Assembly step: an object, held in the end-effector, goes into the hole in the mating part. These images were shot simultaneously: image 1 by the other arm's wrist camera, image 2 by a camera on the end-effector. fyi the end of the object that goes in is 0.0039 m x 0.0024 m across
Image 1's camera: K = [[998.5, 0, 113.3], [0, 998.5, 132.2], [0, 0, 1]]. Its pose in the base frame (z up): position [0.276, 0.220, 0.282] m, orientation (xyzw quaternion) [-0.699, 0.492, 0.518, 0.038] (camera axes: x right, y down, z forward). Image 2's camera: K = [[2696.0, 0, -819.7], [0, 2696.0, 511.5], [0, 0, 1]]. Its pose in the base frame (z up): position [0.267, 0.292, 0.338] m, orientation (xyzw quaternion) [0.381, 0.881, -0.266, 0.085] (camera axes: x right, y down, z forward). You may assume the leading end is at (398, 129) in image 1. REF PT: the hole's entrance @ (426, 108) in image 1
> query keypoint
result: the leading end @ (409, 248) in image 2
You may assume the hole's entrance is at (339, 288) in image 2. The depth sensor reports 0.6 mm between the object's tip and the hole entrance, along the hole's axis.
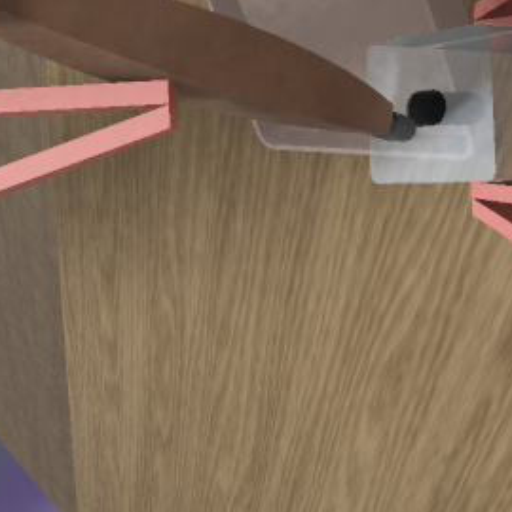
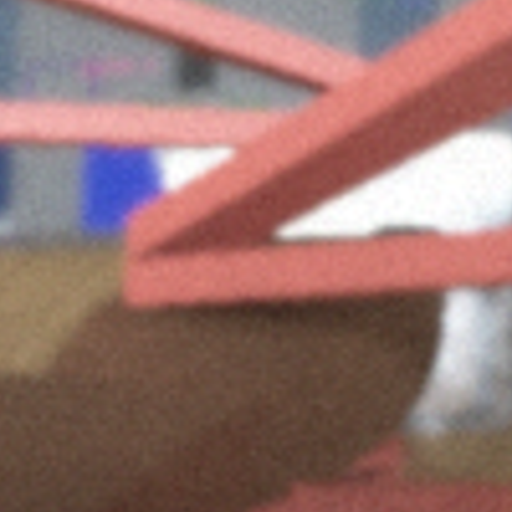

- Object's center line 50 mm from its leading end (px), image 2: (80, 489)
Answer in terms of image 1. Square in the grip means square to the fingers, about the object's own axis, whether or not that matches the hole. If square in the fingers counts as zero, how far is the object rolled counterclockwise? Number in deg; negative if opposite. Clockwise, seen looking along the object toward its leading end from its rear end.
-6
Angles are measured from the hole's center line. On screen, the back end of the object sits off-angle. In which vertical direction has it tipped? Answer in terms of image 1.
Up
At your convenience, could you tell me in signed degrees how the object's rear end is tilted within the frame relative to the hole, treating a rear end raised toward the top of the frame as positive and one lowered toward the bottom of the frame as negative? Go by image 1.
+10°
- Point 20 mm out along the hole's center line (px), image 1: (242, 104)
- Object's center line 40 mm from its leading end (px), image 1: (65, 16)
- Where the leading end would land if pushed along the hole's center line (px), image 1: (403, 129)
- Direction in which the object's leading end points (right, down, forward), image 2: [0.56, -0.23, 0.79]
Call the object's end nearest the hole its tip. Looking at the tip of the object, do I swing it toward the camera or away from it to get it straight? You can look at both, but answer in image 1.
Toward
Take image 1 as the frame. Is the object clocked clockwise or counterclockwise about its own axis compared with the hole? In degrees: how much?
Clockwise, 5 degrees
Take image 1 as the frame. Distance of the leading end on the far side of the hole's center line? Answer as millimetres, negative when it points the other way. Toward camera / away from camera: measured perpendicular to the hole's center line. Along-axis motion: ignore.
2.8
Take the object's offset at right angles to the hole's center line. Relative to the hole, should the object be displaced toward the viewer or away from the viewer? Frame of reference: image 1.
Toward the viewer
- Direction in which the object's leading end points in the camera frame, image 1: [0.73, 0.18, 0.66]
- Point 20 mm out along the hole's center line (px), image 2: (363, 282)
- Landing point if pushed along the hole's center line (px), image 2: (408, 249)
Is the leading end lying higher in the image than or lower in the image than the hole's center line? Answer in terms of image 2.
Higher
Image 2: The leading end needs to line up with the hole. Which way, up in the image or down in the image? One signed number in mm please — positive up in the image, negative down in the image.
-1.8
